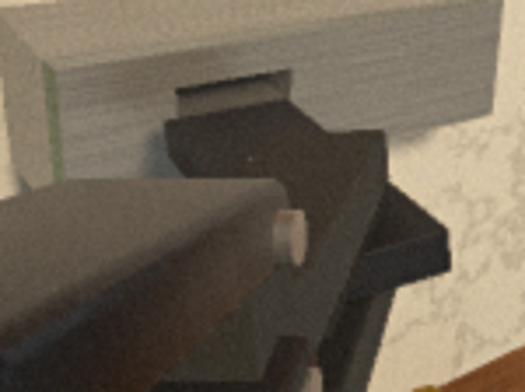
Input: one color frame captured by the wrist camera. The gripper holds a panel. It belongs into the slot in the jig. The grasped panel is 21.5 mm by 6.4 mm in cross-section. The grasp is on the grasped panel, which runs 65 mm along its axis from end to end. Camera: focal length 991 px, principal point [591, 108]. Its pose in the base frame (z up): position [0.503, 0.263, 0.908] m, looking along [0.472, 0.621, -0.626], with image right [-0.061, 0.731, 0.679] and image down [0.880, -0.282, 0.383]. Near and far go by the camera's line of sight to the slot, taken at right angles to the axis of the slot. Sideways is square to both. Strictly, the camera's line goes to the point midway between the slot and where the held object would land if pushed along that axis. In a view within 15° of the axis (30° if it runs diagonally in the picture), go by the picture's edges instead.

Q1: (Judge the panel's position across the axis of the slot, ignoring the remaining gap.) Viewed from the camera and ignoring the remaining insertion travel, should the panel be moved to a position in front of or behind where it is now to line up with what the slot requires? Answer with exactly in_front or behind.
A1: behind
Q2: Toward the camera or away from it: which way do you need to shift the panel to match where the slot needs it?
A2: Away
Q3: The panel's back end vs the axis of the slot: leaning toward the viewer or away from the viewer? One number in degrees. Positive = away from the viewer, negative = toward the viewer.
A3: -12
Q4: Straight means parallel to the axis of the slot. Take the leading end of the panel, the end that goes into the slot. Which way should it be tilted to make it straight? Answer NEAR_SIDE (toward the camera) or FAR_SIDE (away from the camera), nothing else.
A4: NEAR_SIDE
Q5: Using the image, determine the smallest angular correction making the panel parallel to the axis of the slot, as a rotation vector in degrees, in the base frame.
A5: [-8, 9, 0]
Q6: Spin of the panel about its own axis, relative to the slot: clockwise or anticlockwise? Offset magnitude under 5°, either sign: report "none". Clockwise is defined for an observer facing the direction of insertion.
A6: none
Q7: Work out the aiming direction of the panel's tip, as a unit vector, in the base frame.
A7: [0.16, 0.14, -0.98]
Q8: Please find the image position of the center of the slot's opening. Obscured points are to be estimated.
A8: [236, 95]
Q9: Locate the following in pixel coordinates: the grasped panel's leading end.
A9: [228, 125]
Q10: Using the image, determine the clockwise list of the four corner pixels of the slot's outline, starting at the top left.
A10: [175, 88], [291, 68], [291, 102], [177, 125]
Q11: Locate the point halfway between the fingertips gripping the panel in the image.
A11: [338, 213]
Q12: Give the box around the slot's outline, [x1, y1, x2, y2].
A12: [175, 68, 291, 125]
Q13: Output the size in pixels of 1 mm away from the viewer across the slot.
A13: 4.5
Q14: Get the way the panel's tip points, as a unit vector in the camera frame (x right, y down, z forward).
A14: [-0.57, -0.27, 0.78]
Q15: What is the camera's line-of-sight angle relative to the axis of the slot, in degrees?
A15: 35°
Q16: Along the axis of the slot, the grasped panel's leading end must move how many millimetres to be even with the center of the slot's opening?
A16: 9.2 mm
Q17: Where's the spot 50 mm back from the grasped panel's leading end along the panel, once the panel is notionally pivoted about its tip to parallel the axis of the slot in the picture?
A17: [381, 259]
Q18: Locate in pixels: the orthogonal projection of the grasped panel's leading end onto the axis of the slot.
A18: [259, 114]
